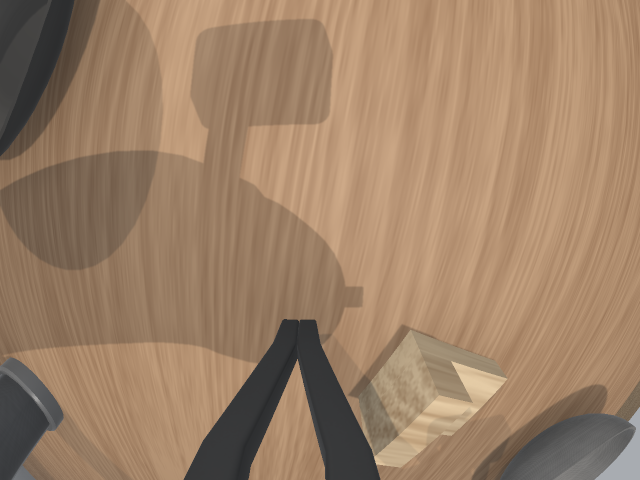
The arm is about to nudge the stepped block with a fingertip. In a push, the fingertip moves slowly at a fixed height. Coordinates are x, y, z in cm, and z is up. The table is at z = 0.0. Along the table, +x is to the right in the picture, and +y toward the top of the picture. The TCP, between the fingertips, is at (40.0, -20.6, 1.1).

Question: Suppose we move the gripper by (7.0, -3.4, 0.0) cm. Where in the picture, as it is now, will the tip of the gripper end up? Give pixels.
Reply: (429, 374)

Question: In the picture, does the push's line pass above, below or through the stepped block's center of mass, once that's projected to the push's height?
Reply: Above it

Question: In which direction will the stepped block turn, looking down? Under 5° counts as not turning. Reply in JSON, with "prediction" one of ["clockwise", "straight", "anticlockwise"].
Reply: {"prediction": "clockwise"}

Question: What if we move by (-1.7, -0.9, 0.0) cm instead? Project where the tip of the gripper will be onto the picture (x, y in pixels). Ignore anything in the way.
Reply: (264, 342)
